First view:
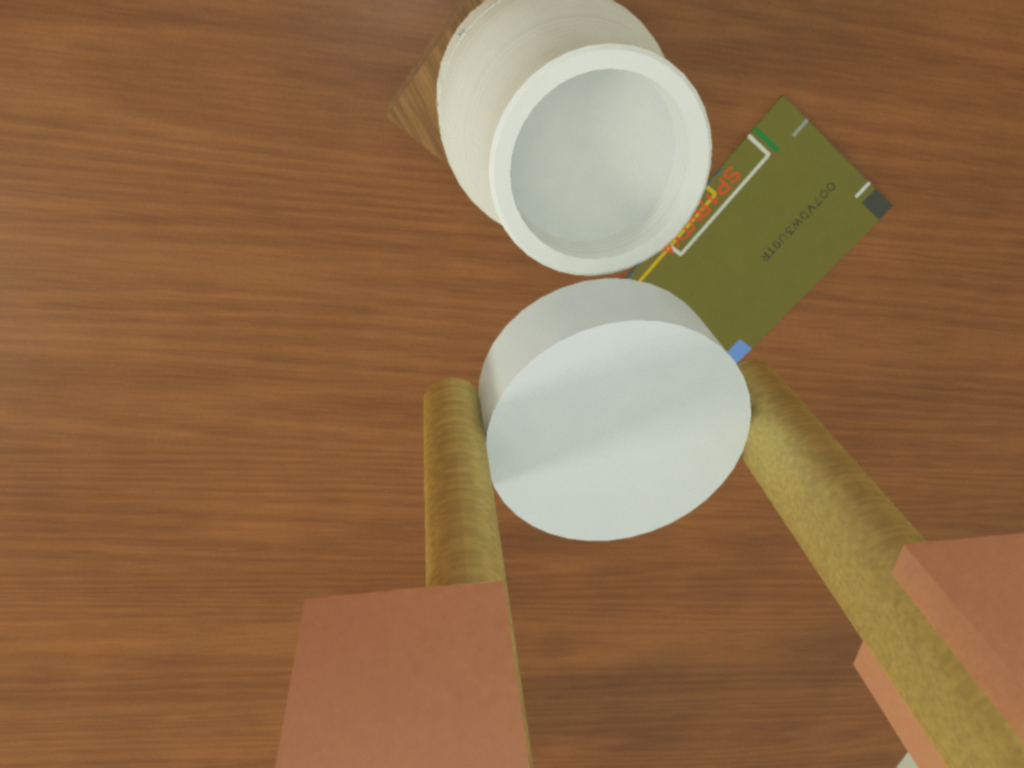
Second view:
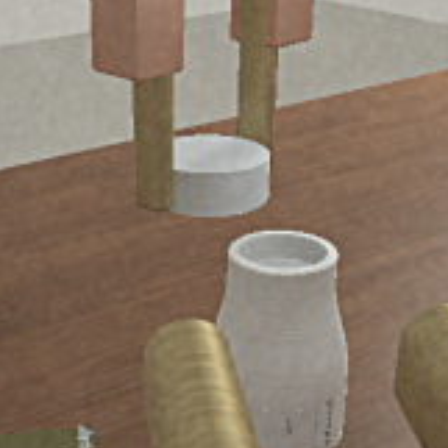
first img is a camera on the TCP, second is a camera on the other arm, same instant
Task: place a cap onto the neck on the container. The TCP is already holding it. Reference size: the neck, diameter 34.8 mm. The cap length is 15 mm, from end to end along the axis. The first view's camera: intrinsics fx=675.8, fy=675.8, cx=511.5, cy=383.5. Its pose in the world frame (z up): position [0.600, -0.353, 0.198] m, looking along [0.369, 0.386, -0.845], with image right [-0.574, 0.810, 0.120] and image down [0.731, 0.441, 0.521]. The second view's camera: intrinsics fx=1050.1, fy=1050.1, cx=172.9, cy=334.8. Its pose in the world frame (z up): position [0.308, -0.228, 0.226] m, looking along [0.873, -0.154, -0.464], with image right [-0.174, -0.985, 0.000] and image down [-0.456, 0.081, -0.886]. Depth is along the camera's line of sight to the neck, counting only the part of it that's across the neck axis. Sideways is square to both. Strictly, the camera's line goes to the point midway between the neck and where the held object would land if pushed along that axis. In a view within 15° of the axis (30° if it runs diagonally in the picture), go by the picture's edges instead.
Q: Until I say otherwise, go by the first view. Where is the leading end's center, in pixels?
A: (597, 389)
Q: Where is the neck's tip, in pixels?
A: (602, 170)
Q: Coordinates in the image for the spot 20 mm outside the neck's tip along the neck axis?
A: (639, 210)
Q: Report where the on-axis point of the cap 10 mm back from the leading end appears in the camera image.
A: (612, 423)
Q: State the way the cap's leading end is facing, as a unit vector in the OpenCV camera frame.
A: [-0.12, -0.52, 0.85]
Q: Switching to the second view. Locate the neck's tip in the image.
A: (282, 250)
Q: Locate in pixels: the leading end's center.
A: (208, 195)
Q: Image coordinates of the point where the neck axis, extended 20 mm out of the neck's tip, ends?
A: (285, 190)
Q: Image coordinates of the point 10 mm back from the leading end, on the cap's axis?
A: (208, 166)
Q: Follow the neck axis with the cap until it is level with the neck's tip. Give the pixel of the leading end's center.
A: (207, 222)
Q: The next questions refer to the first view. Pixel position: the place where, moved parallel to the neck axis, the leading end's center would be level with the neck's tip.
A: (585, 361)
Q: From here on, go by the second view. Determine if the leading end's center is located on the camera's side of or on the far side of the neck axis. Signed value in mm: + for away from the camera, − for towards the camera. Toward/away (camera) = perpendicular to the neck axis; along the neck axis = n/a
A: +22.3
